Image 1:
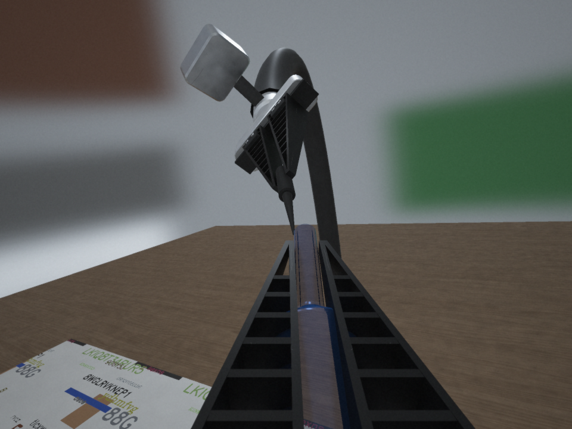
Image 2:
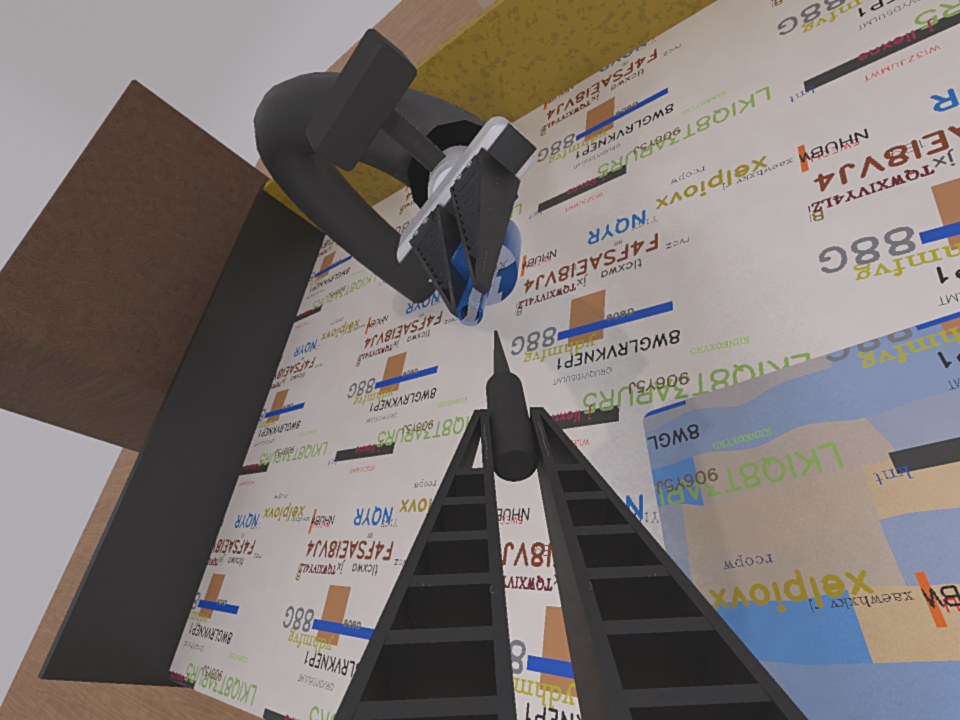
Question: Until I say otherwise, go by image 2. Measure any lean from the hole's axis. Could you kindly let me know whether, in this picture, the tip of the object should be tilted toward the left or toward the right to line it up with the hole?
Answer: The tip should be tilted toward the right.

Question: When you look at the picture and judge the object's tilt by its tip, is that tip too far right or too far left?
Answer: The tip is too far left.

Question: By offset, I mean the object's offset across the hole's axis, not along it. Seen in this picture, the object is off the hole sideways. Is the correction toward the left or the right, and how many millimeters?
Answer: Toward the left, 10.1 mm

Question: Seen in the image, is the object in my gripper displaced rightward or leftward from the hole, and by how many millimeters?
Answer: Rightward, 10.1 mm
